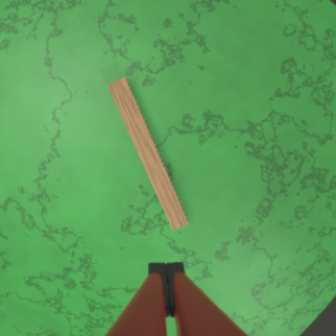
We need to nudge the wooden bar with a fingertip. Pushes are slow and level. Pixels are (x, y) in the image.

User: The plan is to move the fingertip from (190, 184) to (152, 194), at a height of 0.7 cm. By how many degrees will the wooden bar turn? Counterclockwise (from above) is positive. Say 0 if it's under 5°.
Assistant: -21
